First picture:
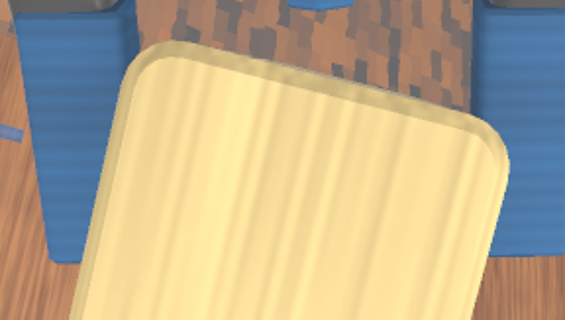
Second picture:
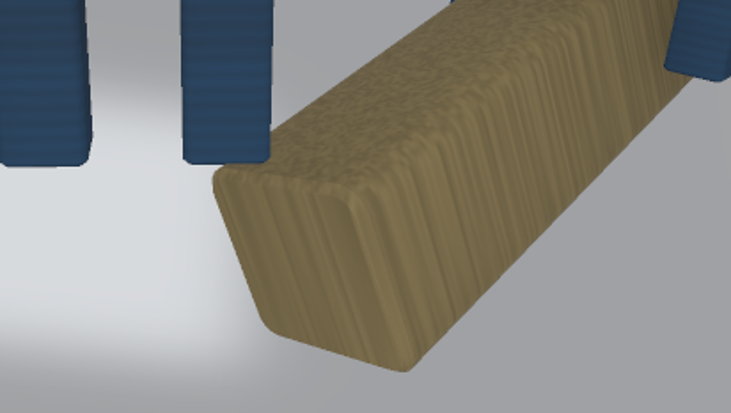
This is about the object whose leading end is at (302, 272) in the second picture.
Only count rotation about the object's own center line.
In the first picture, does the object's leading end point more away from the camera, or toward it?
away
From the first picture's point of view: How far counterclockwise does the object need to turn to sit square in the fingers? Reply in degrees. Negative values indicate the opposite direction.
15
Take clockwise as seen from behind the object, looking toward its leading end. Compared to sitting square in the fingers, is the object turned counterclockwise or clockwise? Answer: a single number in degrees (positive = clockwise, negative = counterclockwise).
15
